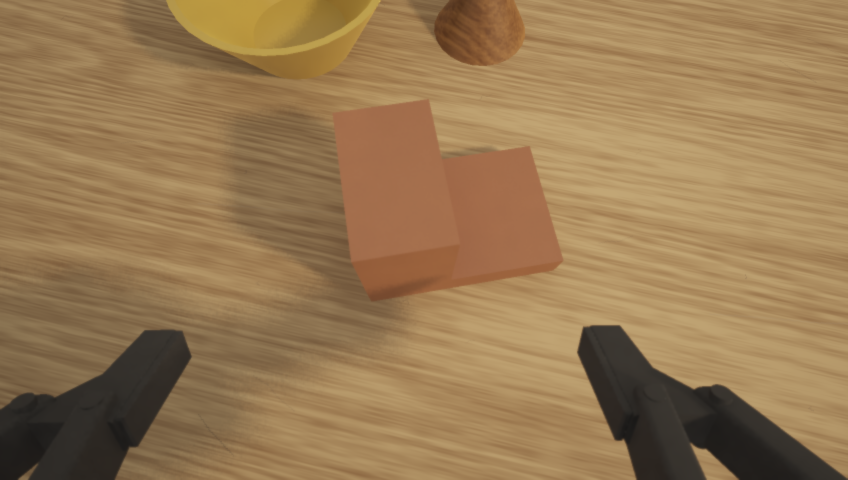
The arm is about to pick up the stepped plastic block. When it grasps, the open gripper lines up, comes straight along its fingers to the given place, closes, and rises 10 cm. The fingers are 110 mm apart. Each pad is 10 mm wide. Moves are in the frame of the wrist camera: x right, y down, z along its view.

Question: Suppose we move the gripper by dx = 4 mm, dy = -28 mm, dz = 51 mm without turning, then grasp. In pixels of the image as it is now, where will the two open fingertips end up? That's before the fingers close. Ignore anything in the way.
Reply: [267, 243] and [545, 240]

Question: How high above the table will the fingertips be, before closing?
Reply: 24 mm

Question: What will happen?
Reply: It's held firmly, and lifts cleanly.

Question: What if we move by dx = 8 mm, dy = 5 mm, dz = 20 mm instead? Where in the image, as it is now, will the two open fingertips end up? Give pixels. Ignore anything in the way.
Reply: [245, 344] and [582, 340]

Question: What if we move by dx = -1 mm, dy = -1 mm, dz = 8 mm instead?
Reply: [198, 332] and [566, 328]

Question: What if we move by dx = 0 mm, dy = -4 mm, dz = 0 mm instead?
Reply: [188, 330] and [579, 326]

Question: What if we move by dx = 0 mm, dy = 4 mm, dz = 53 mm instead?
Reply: [258, 323] and [533, 320]

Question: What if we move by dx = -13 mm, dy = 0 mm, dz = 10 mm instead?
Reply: [165, 335] and [526, 331]
